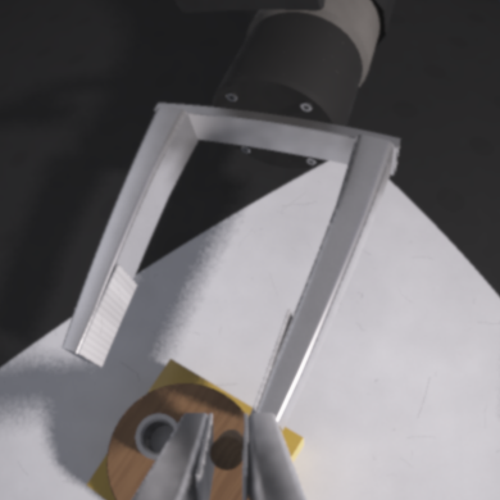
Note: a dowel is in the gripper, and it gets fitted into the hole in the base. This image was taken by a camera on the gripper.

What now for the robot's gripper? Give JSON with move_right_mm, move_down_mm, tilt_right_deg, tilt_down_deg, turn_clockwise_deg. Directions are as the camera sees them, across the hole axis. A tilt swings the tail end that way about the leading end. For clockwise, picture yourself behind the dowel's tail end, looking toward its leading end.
{"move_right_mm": -29.0, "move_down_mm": -3.4, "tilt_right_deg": -6, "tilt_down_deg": -14, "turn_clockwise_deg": 0}
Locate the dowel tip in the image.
(231, 442)
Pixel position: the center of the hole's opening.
(157, 436)
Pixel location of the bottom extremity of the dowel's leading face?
(232, 456)
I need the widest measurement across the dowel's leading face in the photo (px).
27 px
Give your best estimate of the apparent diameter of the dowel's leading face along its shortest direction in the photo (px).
27 px
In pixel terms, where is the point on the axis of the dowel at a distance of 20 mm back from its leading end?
(229, 448)
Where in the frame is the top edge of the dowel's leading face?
(231, 429)
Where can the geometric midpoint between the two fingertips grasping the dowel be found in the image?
(229, 440)
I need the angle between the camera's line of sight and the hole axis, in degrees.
20.5 degrees
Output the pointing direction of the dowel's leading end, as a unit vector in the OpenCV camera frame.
[0.08, 0.09, 0.99]
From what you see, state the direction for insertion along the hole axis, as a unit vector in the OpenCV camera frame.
[0.19, 0.33, 0.93]
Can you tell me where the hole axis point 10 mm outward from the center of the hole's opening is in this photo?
(149, 431)
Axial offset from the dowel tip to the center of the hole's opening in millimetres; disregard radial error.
1.5 mm
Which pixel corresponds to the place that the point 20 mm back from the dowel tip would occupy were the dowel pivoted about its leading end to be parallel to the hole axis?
(221, 433)
